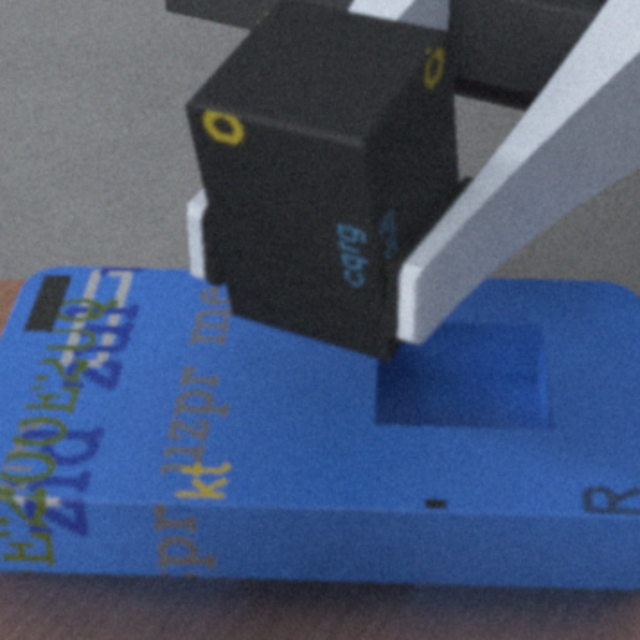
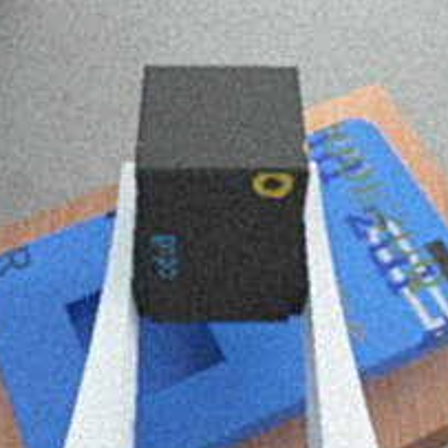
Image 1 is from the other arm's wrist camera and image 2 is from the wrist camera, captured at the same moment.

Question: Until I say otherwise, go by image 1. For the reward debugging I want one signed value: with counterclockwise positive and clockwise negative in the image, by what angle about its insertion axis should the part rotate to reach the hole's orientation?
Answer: 24.9°

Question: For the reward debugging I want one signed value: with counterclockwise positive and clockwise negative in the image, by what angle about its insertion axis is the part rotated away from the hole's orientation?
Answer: -24.9°

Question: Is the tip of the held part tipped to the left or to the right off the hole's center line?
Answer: right

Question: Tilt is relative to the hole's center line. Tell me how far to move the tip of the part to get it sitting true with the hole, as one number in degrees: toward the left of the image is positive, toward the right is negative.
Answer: 5.6°

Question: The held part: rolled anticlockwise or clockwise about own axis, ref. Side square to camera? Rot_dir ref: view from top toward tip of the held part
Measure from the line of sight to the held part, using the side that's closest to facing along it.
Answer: clockwise

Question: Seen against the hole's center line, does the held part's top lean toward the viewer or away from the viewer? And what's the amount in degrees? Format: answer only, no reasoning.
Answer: toward, 10.6°

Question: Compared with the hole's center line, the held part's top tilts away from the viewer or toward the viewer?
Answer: toward

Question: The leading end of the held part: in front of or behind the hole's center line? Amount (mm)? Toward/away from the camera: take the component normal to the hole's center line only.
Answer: 0 mm
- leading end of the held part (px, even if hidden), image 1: (350, 283)
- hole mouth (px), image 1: (462, 372)
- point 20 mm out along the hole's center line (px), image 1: (470, 242)
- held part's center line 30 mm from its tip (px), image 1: (322, 89)
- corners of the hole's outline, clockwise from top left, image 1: (378, 320), (542, 325), (555, 429), (374, 424)
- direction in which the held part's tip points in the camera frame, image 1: [0.09, 0.70, 0.71]
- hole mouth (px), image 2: (143, 332)
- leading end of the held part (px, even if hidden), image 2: (219, 271)
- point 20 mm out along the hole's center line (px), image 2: (131, 284)
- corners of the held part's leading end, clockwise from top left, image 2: (160, 224), (277, 225), (284, 322), (154, 322)
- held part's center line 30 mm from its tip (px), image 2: (221, 133)
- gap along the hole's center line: 13 mm
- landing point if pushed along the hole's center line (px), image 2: (219, 302)
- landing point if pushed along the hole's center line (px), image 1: (349, 366)

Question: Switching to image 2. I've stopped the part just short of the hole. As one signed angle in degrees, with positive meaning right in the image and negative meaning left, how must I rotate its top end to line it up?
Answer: -2.4°

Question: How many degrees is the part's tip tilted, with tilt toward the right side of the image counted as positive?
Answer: -2.4°
